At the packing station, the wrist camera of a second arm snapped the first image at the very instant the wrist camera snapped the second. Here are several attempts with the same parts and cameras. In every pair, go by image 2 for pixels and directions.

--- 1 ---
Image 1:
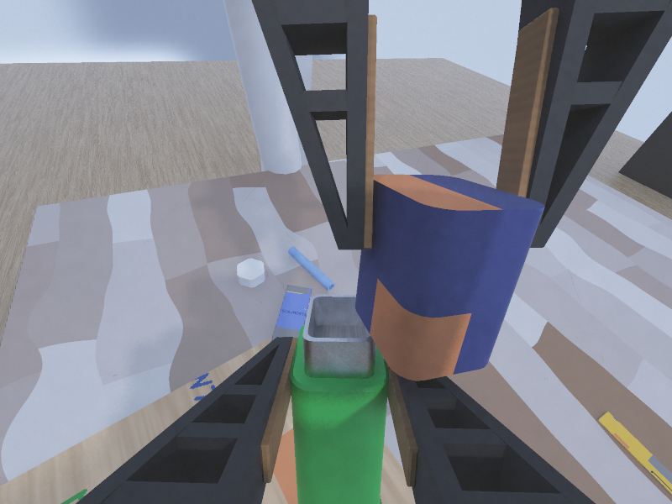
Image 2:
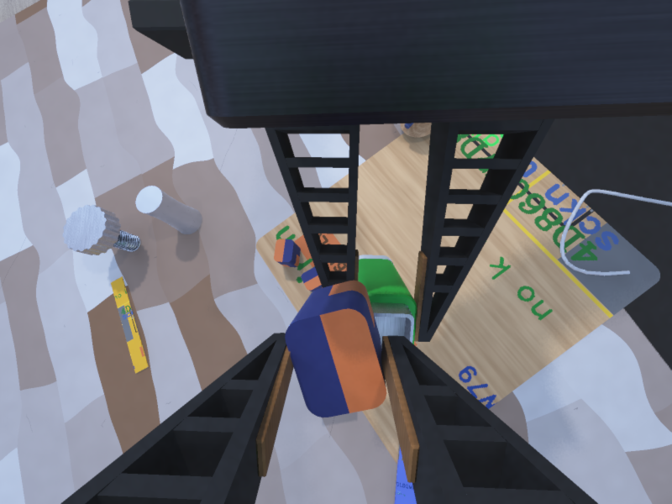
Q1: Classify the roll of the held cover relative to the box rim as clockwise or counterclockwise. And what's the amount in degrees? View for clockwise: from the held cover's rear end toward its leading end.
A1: Counterclockwise, 17°

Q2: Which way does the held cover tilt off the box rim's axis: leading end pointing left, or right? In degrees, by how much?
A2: Right, 3°

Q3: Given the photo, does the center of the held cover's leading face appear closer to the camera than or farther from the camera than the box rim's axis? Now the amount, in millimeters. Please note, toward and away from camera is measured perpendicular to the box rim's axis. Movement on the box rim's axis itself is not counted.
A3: Closer, 9.6 mm

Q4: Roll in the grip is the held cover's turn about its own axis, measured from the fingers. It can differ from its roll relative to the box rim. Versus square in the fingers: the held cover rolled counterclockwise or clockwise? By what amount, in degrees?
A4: Counterclockwise, 17°
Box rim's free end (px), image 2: (389, 341)
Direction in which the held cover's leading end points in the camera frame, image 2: [0.11, -0.13, 0.98]

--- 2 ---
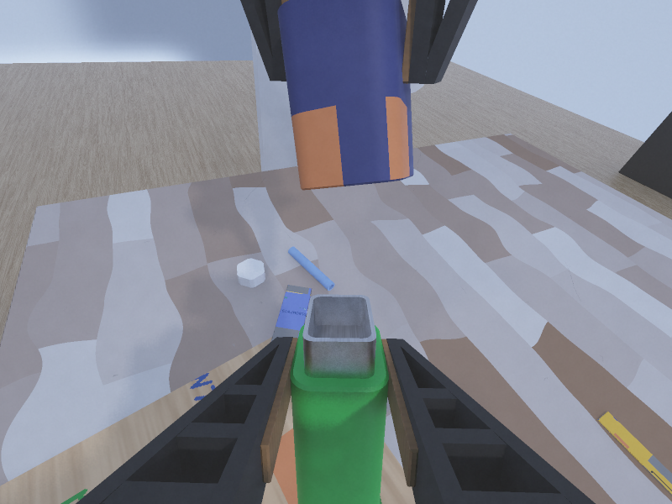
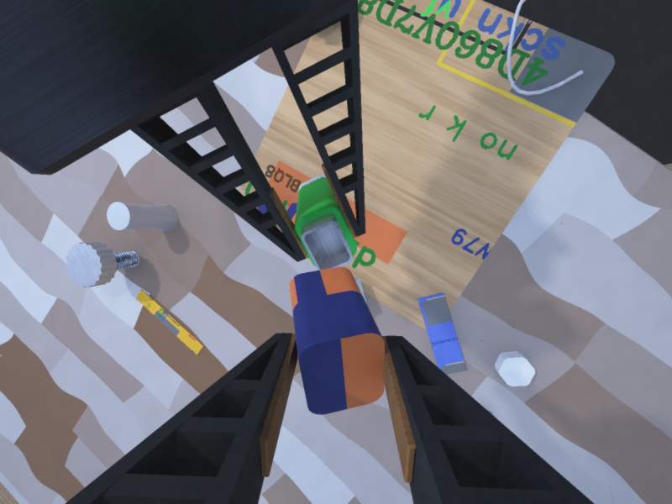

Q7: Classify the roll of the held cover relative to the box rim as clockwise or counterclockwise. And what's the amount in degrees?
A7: Clockwise, 19°

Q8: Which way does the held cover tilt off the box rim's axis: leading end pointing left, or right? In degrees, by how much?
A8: Left, 7°

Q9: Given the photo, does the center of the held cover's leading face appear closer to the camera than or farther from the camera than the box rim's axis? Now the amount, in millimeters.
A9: Farther, 3.9 mm

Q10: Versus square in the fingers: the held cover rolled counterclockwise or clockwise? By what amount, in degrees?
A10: Counterclockwise, 5°
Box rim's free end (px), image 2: (327, 248)
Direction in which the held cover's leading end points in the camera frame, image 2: [-0.19, -0.47, 0.86]

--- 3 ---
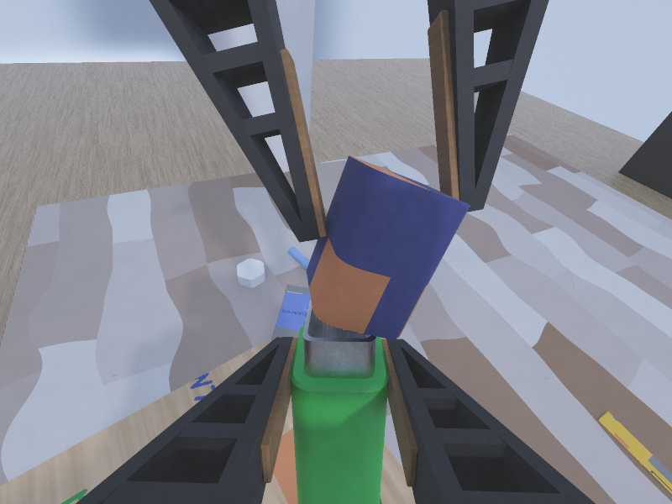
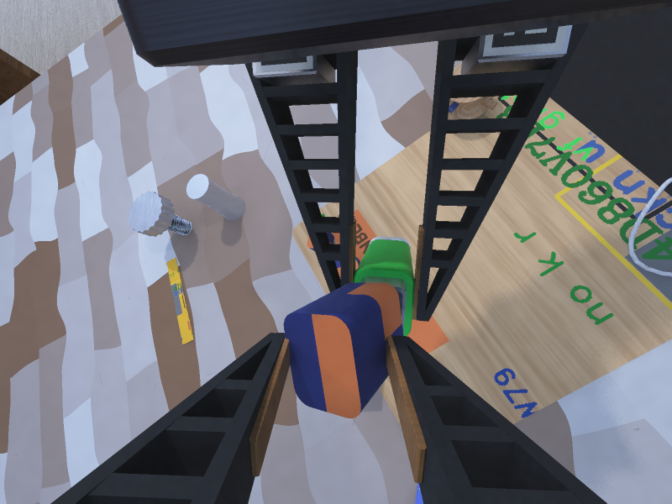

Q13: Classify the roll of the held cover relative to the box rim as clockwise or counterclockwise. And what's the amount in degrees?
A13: Counterclockwise, 11°

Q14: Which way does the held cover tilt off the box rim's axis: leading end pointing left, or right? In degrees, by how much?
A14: Right, 20°

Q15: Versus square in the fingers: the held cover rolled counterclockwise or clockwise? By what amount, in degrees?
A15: Counterclockwise, 11°
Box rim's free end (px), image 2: (380, 315)
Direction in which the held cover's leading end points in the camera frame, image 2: [0.55, -0.18, 0.82]

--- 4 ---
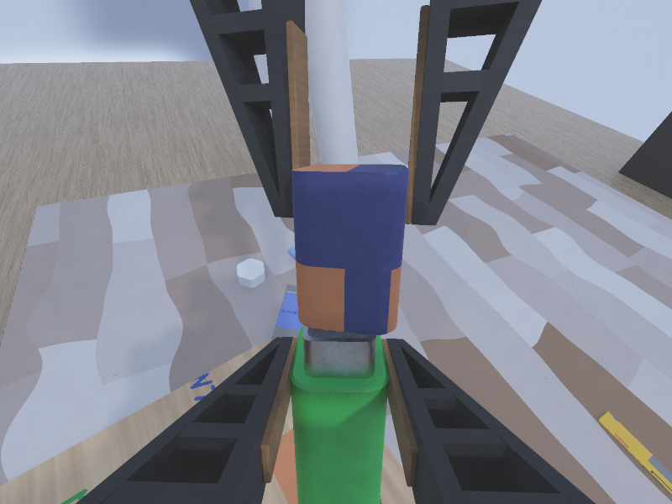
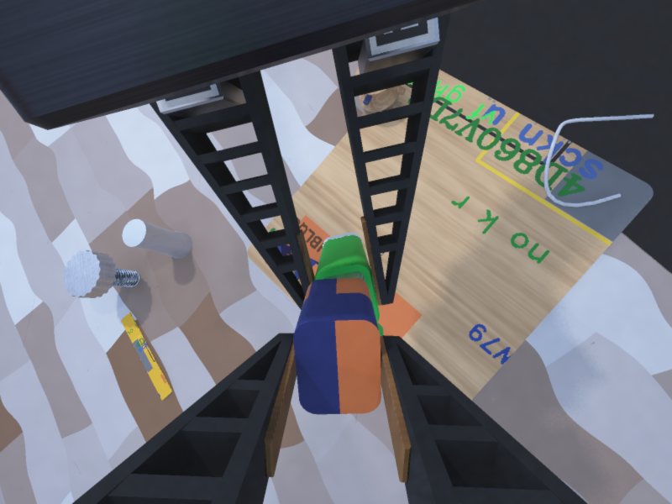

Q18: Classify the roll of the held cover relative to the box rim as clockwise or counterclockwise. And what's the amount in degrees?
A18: Clockwise, 9°

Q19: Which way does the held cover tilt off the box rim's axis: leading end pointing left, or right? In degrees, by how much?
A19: 0°

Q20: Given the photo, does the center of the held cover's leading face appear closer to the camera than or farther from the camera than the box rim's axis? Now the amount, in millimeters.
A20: Closer, 0.7 mm

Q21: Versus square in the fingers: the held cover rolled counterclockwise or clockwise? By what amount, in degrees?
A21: Counterclockwise, 4°
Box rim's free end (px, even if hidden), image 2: (347, 310)
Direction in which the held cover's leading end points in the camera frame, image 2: [0.03, -0.24, 0.97]

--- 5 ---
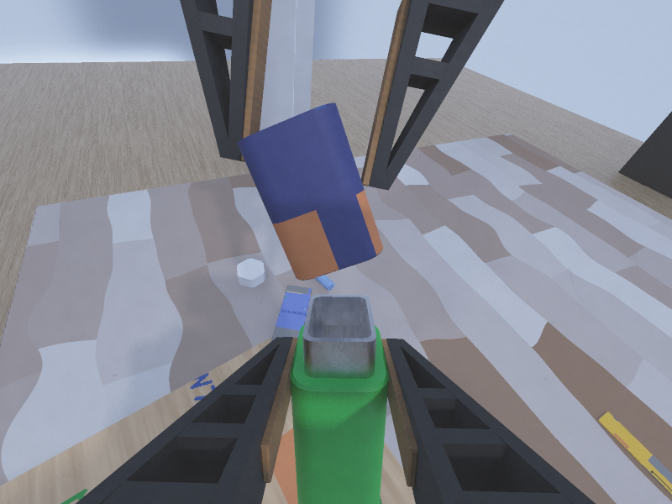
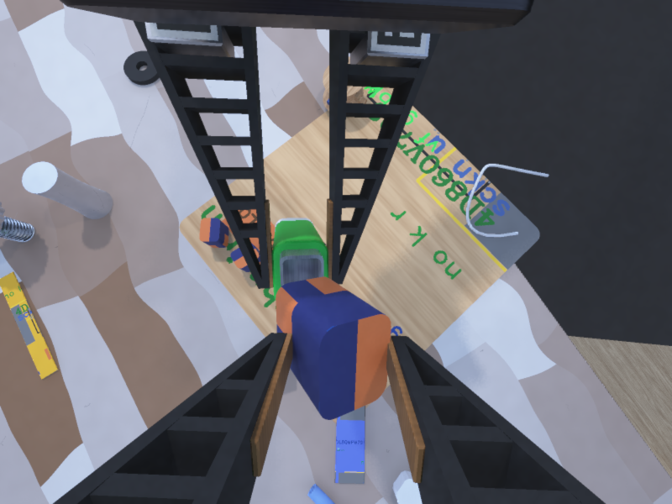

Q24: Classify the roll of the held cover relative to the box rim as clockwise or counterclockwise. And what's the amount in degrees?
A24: Clockwise, 1°

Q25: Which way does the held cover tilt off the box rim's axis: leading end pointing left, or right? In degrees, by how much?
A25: Left, 20°

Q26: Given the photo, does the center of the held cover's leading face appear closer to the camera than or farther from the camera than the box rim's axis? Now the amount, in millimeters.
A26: Farther, 5.5 mm

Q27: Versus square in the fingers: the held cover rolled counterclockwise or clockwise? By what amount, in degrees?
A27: 0°
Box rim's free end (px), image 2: (302, 283)
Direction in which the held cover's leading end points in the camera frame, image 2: [-0.49, -0.24, 0.84]
